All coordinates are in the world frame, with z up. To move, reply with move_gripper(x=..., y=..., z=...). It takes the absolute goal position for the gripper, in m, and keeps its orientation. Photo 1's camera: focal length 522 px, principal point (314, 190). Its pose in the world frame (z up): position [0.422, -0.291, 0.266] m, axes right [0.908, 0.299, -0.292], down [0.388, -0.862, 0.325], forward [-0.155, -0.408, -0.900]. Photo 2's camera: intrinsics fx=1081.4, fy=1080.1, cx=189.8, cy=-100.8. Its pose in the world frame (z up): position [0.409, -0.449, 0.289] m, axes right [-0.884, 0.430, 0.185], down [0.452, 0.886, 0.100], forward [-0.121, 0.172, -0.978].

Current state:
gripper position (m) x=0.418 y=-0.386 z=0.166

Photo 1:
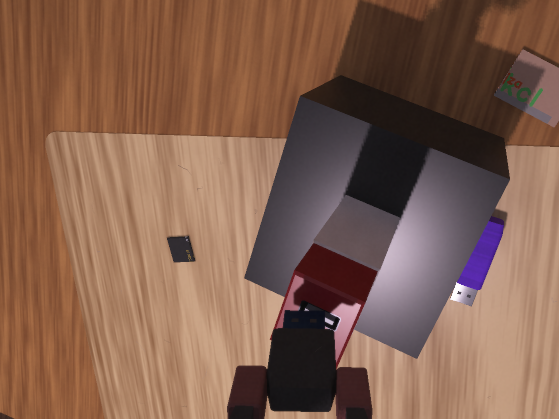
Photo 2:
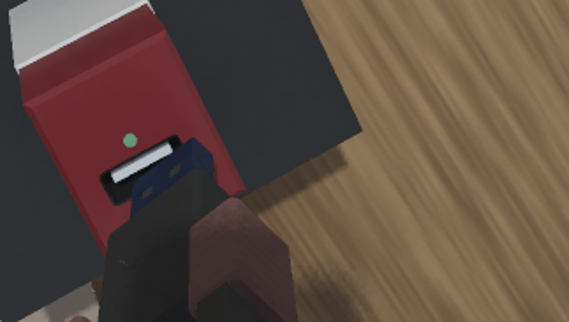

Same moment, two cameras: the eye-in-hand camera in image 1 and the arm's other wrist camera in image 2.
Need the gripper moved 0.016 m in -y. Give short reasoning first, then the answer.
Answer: Now at x=0.418 y=-0.386 z=0.166
Move by x=0.000 y=-0.016 z=0.000
x: 0.418 + 0.000 = 0.418
y: -0.386 - 0.016 = -0.402
z: 0.166 + 0.000 = 0.166
So: move_gripper(x=0.418, y=-0.402, z=0.166)
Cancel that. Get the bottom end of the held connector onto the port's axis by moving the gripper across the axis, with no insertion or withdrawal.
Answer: move_gripper(x=0.422, y=-0.386, z=0.166)
